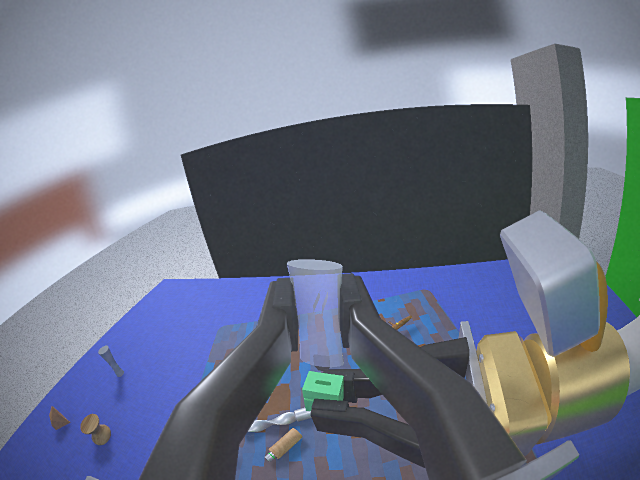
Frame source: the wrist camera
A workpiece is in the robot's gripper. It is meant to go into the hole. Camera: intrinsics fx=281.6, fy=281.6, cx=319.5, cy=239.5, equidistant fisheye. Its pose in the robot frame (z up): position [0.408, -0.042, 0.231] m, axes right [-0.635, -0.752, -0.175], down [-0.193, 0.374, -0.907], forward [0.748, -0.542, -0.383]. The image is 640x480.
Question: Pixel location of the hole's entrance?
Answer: (323, 382)

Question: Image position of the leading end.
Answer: (322, 370)

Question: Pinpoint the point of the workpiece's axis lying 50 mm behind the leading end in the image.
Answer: (315, 284)

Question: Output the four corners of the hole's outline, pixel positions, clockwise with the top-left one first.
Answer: (315, 379), (331, 382), (330, 385), (314, 383)

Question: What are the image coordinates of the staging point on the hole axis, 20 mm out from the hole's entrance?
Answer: (321, 358)

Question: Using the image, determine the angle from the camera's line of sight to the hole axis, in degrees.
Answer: 37°

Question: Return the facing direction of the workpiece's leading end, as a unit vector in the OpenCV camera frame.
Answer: [0.06, 0.91, 0.40]

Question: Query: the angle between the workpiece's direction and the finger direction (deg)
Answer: 90°

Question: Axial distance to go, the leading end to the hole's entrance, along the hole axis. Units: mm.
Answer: 16.8 mm

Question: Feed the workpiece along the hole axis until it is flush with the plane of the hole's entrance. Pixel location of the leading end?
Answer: (323, 389)

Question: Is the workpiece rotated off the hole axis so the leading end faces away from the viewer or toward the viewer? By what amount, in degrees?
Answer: 0°

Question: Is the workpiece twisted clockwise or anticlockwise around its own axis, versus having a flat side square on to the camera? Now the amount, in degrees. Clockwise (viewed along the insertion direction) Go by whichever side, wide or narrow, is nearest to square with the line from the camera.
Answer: Clockwise, 17°

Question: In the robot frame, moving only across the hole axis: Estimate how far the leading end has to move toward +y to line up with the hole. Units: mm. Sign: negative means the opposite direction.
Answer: -2.9

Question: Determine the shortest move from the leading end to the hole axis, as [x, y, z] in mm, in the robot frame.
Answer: [4.0, -2.9, 0.1]

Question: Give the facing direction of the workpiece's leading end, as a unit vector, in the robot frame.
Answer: [0.09, 0.08, -0.99]

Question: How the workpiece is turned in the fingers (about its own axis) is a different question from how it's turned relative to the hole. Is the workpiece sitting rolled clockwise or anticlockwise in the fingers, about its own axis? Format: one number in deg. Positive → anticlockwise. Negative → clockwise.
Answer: -17

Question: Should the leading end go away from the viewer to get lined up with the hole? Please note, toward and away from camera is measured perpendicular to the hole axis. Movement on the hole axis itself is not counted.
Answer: Yes

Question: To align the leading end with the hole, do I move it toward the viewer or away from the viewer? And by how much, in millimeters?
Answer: Away, 4.9 mm

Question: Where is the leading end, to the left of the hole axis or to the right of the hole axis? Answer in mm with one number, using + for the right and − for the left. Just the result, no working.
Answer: 0.1

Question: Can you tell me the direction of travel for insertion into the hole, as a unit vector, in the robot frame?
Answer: [0.09, 0.08, -0.99]
